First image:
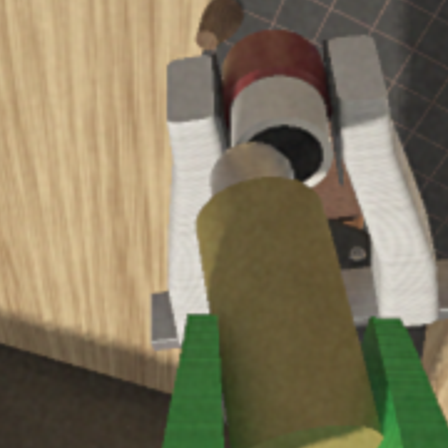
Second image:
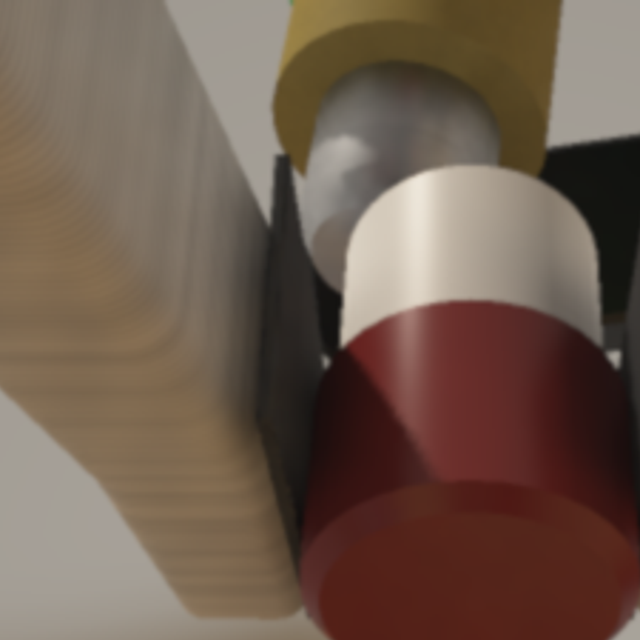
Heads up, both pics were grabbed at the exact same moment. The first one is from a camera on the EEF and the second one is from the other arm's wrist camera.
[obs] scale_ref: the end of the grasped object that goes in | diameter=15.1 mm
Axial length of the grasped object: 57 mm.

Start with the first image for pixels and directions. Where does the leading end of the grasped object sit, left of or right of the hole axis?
Left
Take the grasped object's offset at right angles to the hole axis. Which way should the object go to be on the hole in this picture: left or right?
right
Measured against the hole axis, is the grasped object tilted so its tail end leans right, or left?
Right
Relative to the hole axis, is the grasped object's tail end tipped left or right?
Right
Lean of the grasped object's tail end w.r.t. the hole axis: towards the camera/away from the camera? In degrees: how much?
Away, 10°
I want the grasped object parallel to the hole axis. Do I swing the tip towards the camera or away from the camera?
Away
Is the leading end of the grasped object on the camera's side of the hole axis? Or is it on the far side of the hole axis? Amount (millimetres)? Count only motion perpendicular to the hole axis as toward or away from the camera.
Camera's side, 1.6 mm
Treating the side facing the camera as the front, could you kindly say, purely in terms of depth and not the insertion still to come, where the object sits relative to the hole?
In front of it
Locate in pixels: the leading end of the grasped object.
(247, 165)
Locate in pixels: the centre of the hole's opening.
(282, 157)
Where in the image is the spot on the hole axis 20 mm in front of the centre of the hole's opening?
(290, 230)
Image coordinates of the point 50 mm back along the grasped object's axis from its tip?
(300, 413)
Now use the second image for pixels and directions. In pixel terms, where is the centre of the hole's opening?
(471, 271)
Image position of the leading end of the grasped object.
(389, 260)
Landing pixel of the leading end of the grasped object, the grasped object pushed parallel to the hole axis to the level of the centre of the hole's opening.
(387, 292)
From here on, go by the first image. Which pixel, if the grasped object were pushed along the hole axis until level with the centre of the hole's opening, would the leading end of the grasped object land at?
(247, 153)
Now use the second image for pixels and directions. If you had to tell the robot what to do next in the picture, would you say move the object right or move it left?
I'd say move it right.
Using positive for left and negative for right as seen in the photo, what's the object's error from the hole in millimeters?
+6.4 mm
